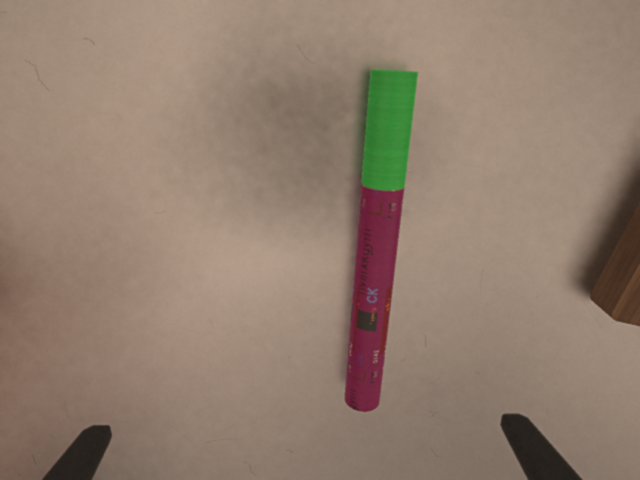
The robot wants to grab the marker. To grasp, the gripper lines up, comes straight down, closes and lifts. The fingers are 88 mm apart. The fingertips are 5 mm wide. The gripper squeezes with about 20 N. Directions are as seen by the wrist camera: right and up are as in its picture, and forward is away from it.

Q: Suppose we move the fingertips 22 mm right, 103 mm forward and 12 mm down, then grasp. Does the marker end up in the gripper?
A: Yes.

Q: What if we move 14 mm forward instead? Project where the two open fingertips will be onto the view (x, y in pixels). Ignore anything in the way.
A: (136, 408) and (479, 399)

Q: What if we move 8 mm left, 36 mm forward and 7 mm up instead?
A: (138, 357) and (430, 350)

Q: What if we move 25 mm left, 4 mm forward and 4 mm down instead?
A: (10, 442) and (389, 431)

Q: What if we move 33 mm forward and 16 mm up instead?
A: (161, 332) and (458, 325)
